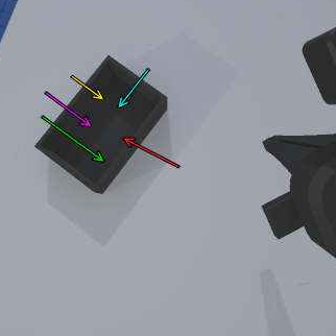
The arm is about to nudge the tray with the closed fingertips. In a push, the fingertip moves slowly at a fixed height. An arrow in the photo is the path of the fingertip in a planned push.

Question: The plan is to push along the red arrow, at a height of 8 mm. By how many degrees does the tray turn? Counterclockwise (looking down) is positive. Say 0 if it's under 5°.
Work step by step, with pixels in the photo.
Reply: The push goes from (178, 166) to (124, 138).
In the photo, it goes mostly left.
The center of mass is at (106, 127).
The push's line passes through the center of mass.
Pushing left, through the center of mass, slides it with almost no turn.
Answer: 0
